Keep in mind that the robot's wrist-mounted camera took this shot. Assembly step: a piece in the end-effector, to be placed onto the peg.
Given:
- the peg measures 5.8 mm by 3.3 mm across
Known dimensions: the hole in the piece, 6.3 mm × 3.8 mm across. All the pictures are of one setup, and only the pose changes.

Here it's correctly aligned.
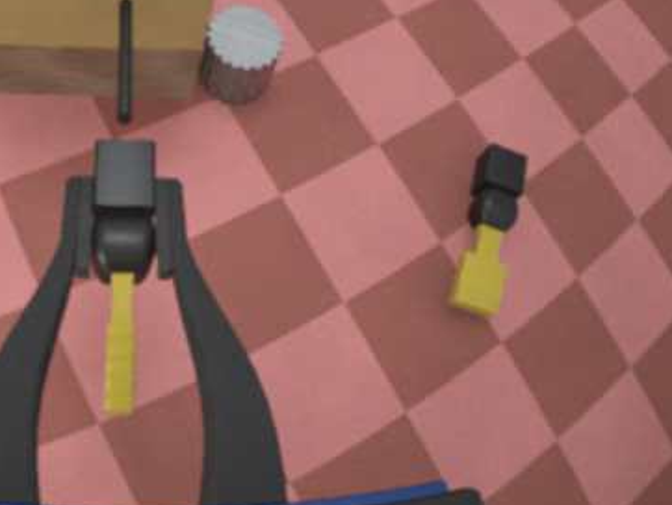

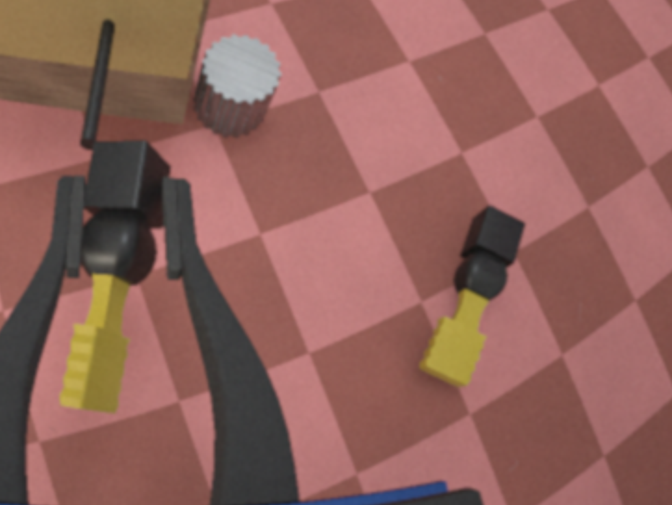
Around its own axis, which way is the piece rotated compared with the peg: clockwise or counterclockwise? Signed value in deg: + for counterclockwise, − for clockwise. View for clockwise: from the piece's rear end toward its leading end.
25
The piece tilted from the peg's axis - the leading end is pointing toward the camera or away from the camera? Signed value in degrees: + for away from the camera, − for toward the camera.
-4
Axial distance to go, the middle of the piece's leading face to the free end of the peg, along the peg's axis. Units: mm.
0.8 mm

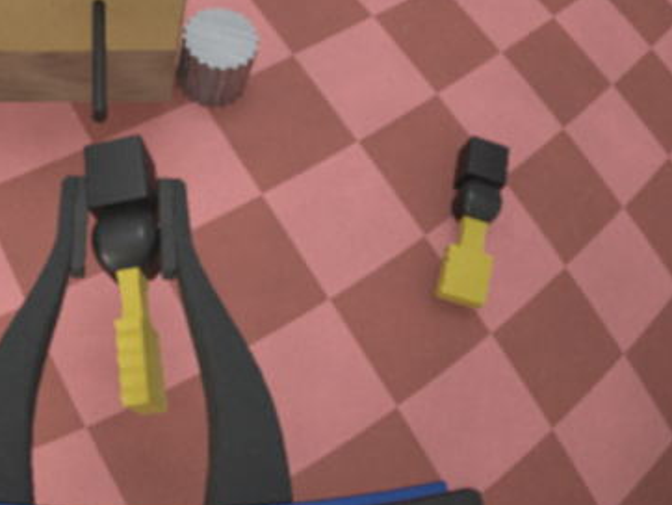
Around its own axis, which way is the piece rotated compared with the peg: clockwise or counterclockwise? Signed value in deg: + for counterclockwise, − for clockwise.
17
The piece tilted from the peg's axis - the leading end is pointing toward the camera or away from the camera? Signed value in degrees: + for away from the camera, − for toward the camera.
3
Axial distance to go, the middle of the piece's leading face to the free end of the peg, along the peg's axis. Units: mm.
9.3 mm

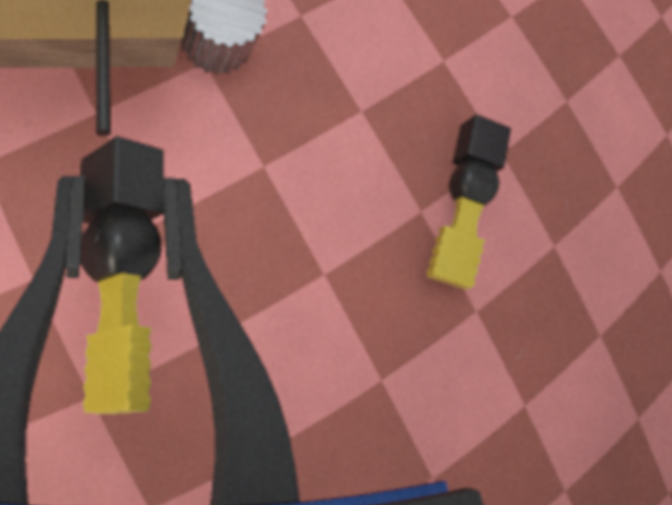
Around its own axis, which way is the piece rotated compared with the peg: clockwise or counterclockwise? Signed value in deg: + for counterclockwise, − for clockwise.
-31
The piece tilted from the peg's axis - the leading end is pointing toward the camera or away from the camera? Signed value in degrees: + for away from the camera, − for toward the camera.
10
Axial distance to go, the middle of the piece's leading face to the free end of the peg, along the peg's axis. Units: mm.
5.1 mm

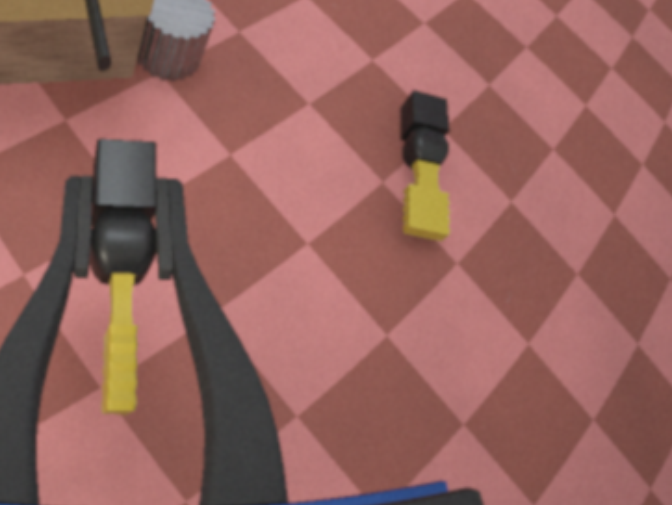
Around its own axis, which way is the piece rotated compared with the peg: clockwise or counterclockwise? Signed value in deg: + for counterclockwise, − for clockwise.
3
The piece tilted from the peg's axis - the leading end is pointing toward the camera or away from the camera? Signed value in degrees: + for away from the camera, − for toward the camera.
-4
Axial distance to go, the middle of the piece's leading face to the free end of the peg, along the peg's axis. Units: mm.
24.1 mm

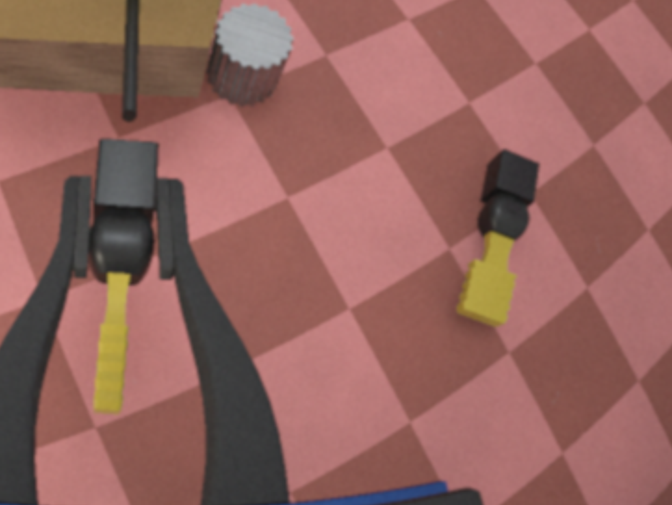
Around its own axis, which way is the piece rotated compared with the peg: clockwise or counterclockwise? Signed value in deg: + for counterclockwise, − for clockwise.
0
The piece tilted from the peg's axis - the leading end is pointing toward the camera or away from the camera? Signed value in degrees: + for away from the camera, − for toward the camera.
0
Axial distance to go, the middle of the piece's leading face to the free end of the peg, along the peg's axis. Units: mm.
7.0 mm

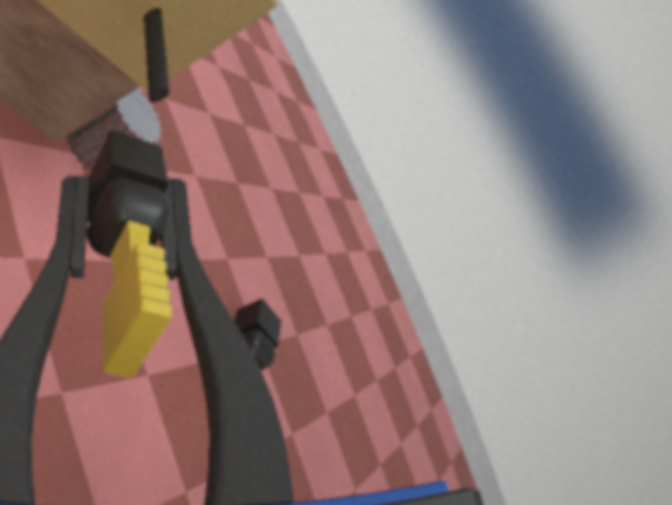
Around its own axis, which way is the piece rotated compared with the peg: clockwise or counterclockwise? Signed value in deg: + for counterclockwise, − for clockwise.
25
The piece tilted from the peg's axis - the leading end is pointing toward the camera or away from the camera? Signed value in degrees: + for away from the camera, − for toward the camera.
18
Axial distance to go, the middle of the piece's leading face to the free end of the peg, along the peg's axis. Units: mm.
16.6 mm

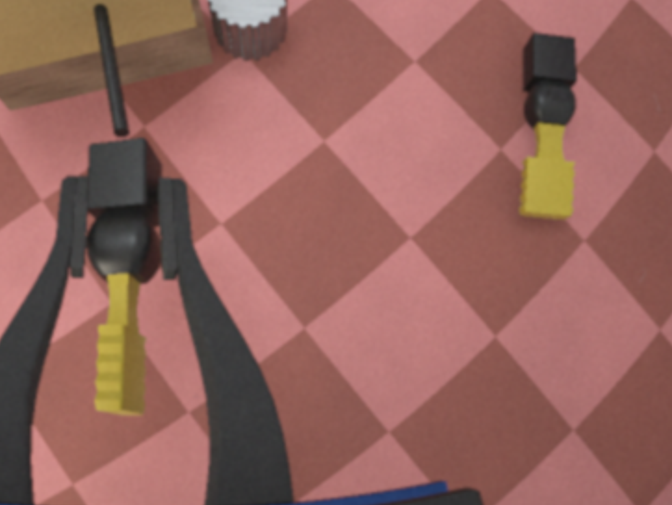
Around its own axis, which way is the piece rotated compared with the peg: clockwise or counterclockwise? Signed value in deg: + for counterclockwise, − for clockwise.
5
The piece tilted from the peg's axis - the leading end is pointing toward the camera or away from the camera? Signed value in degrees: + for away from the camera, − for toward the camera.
6
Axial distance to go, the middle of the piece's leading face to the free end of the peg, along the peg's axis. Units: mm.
4.4 mm
